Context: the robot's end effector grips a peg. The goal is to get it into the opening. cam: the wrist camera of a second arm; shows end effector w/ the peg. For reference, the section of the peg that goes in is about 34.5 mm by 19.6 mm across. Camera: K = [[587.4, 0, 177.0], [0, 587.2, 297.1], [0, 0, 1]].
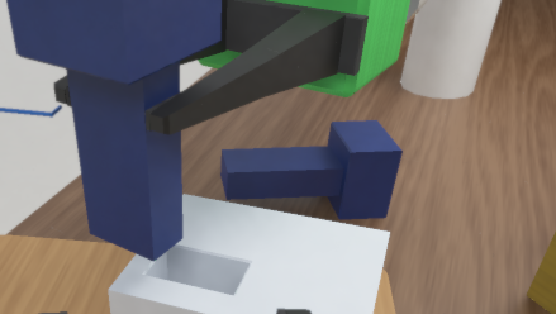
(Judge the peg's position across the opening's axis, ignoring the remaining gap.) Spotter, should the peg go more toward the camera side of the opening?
Yes

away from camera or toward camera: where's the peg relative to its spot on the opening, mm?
away from camera, 2.9 mm

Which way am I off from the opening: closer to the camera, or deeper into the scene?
Deeper into the scene.

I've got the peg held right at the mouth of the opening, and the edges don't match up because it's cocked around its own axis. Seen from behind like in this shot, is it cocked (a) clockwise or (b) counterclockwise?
a

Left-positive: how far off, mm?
26.0 mm

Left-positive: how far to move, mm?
-26.0 mm
